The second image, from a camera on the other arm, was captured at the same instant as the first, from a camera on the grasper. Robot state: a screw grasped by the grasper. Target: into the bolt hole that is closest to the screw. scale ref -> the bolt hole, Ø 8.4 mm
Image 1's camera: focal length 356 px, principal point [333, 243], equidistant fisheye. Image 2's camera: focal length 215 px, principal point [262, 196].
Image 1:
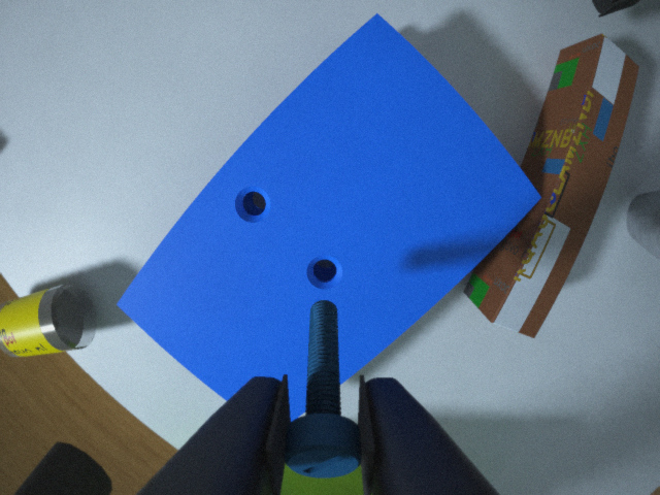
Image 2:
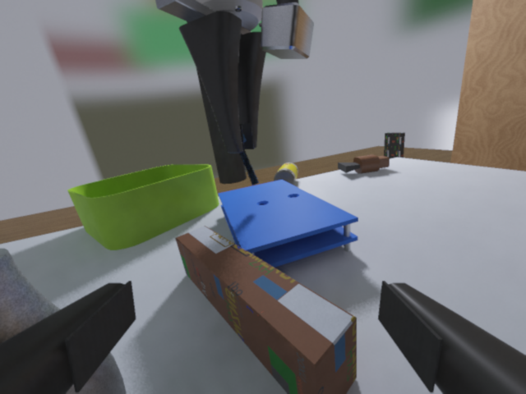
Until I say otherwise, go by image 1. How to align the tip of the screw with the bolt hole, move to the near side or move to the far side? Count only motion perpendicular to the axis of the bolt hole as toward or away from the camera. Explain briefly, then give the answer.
Image 1: tip at [323, 309], bolt hole at [324, 272]
Image 2: tip at [255, 183], bolt hole at [262, 203]
Let g be the gap along the axis, d the offset away from image 1's camera, and s the offset to the right in image 1
s ≈ 0.5 mm
In image 1 it looks 10.8 mm out along the axis: 0.32 g + 0.95 d - 0.01 s = 10.8
In image 2 it looks 19.3 mm out along the axis: 0.94 g + 0.19 d - 0.28 s = 19.3
Solving: g = 19.7 mm, d = 4.7 mm
Answer: Near side
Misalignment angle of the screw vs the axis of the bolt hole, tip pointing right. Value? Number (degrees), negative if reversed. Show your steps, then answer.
Tip at [323, 309]
30 mm back along its center line: [323, 393]
If it were straight, that would be at [320, 367]
The difference has a component of 4.7 px right
At about 4.55 px/mm, that's 4.7 / 4.55 = 1.0 mm
Its tail end leans asin(1.0 / 30) = 2° that way, so its tip points left
Answer: -2
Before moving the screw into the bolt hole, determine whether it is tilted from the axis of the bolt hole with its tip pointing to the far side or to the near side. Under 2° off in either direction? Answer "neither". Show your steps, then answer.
If it were straight, the screw would be seen about 24° from end-on
It's seen about 40° from end-on
Its tail end leans 40 - 24 = 16° to the far side, so its tip points to the near side
Answer: Near side
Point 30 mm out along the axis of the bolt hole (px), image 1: [321, 309]
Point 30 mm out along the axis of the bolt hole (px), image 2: [258, 173]
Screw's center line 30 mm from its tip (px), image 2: [243, 154]
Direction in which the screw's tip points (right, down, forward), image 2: [0.38, 0.91, 0.19]
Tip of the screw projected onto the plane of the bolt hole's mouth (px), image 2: [258, 202]
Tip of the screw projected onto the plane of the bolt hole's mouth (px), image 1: [325, 286]
